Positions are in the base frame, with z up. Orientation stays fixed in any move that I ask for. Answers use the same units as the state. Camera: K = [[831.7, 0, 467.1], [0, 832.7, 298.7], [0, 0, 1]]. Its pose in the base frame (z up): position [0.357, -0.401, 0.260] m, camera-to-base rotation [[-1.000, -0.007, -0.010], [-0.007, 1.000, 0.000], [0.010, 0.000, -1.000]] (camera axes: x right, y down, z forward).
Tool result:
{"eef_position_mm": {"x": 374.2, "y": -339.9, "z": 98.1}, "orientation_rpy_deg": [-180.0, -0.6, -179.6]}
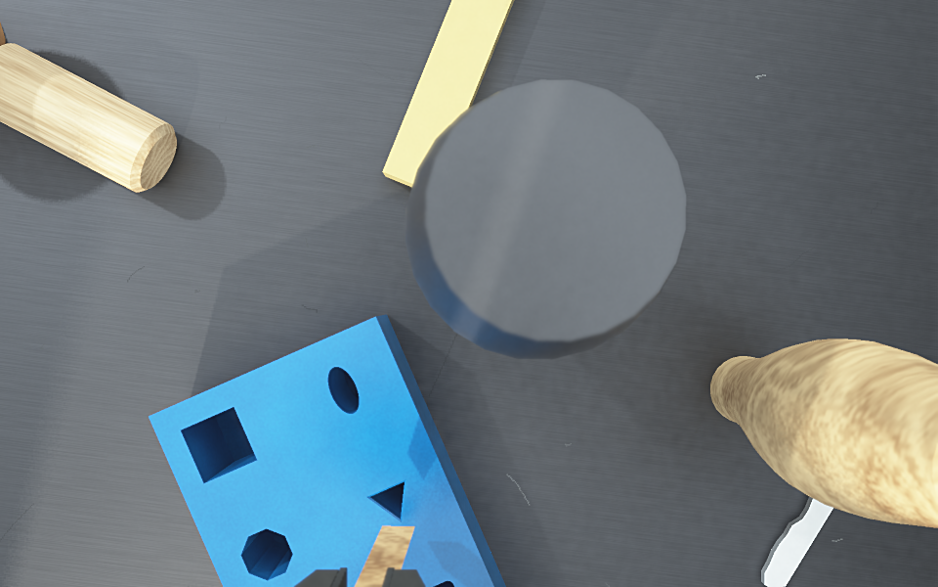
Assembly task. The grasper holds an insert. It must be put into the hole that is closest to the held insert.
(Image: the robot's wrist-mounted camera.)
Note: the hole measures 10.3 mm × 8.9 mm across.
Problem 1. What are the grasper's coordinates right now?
{"x": 374.2, "y": -339.9, "z": 98.1}

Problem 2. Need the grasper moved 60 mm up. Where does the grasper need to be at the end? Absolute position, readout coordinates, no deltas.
{"x": 374.2, "y": -339.9, "z": 158.1}
